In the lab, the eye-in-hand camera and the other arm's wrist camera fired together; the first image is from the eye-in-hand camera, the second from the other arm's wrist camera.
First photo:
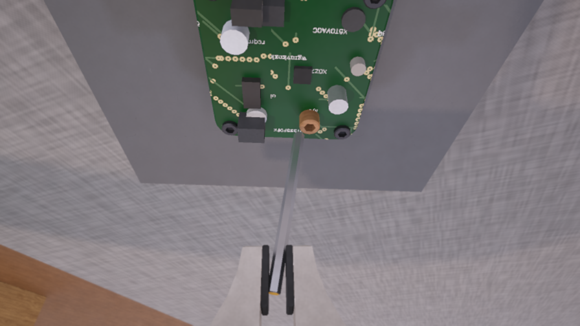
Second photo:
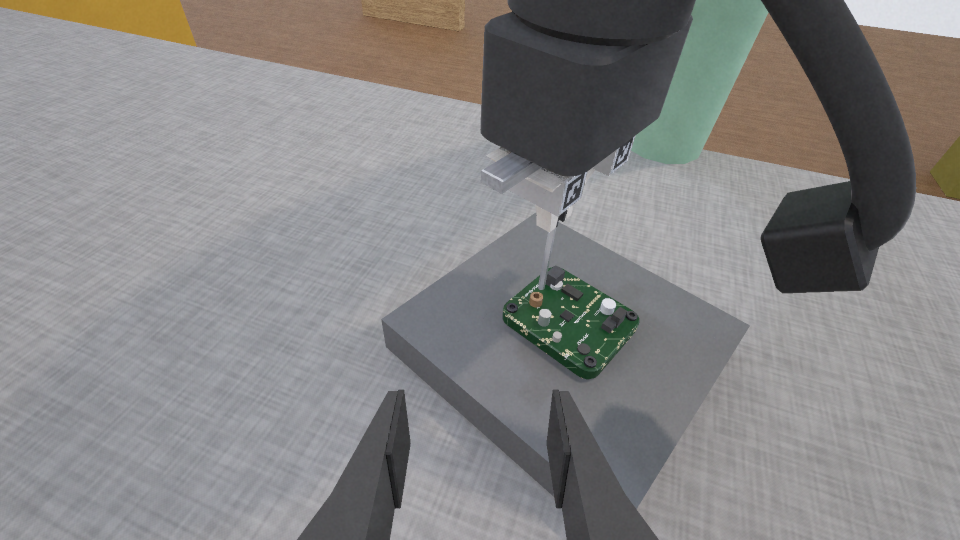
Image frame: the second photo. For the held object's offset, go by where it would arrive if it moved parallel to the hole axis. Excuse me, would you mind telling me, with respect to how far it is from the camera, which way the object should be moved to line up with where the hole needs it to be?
Nearer the camera
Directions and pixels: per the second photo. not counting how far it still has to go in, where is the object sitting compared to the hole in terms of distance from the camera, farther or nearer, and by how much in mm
farther, 3.3 mm
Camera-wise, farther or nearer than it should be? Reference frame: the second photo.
Farther
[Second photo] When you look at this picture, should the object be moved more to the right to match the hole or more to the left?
left
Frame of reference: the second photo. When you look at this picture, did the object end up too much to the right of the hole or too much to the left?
right
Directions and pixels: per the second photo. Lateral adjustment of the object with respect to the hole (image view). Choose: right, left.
Left
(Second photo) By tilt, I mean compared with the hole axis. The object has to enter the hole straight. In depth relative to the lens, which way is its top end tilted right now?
Away from the lens
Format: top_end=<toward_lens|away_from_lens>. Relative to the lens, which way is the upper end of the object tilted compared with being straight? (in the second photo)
top_end=away_from_lens
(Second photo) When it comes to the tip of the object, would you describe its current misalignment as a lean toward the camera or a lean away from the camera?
Toward
